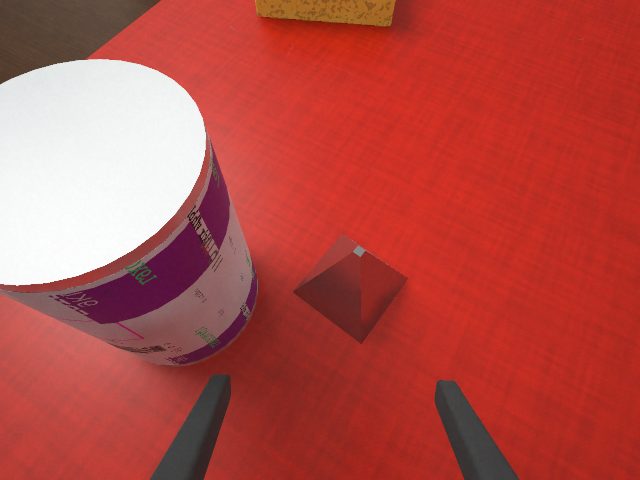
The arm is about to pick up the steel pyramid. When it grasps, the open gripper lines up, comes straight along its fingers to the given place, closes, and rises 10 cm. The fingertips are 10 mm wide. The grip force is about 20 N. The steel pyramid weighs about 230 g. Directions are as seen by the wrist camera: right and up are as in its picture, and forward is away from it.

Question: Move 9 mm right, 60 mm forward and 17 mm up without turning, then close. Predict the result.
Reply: It slips out of the fingers as they lift.

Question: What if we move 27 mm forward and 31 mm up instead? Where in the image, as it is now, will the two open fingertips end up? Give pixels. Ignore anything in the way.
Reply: [246, 282] and [415, 286]

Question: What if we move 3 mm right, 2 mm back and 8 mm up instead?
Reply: [239, 362] and [447, 367]

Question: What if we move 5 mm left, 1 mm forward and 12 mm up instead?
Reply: [217, 348] and [420, 353]
